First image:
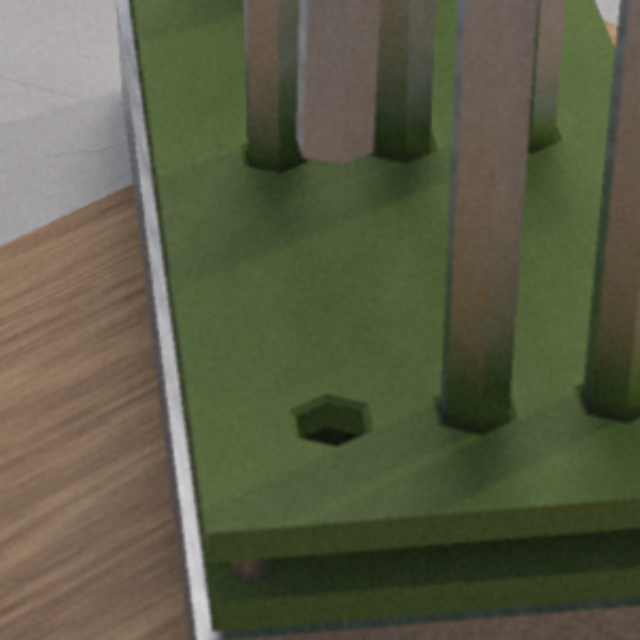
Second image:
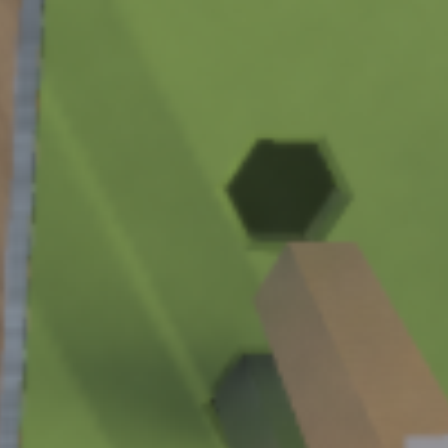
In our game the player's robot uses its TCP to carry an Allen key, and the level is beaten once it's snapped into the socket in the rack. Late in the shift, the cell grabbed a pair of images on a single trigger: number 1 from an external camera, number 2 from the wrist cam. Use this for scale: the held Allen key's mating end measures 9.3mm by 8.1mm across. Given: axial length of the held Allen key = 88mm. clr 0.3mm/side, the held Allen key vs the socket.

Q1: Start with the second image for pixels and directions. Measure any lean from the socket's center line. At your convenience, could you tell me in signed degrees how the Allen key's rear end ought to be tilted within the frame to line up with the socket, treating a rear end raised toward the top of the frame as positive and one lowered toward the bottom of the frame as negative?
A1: +2°

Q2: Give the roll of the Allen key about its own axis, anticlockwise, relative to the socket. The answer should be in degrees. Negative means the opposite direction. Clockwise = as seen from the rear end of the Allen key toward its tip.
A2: +3
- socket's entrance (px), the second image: (284, 193)
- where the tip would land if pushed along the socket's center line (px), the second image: (261, 192)
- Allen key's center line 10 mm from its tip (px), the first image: (337, 68)
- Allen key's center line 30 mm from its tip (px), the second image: (382, 429)
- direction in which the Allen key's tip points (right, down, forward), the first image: [0.01, 0.70, 0.71]

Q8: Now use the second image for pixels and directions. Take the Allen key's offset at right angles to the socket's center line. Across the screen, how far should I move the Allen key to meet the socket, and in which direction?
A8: 1.9 mm to the right

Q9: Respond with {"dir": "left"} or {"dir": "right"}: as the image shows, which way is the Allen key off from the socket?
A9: {"dir": "left"}
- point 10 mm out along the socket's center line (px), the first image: (331, 354)
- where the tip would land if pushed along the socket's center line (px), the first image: (333, 428)
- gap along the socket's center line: 39.6 mm
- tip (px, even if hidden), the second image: (319, 297)
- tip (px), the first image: (334, 148)
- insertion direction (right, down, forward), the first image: [0.04, 0.70, 0.71]
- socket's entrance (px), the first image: (331, 420)

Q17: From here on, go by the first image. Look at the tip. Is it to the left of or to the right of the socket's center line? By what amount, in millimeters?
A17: right, 0.3 mm
